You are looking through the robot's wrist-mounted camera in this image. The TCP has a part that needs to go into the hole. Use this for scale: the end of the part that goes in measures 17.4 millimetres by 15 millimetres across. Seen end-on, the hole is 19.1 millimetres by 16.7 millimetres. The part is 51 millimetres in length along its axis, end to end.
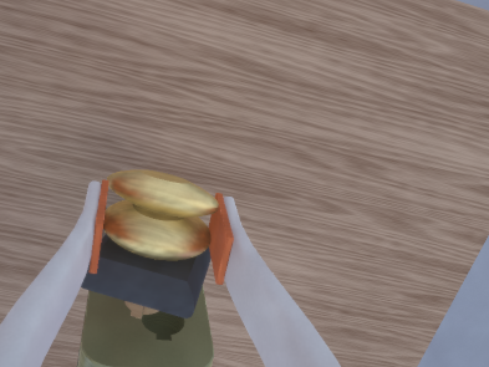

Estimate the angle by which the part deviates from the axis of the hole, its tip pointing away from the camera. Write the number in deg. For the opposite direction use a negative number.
0.0
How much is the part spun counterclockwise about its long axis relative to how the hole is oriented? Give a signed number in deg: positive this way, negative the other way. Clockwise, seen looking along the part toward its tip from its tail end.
-17.3
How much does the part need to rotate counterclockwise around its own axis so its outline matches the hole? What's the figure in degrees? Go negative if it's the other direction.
17.3
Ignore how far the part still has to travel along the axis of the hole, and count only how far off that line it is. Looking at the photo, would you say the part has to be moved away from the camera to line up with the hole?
Yes
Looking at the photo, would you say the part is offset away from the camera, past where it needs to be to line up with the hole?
No
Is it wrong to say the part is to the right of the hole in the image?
Yes
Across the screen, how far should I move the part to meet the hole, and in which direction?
8.2 mm to the right
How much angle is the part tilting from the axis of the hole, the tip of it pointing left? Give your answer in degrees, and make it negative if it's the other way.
0.0
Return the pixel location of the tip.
(143, 301)
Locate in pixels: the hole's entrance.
(163, 319)
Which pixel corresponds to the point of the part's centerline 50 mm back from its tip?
(164, 179)
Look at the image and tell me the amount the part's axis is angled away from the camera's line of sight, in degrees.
51.5°
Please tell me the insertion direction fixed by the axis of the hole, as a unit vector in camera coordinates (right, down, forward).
[-0.17, 0.93, 0.33]
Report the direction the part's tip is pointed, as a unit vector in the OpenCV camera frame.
[-0.17, 0.93, 0.33]
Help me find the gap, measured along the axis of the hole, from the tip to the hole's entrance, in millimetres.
9.6 mm
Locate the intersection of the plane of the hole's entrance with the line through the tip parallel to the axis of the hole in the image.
(140, 322)
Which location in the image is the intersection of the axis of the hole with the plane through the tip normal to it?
(166, 298)
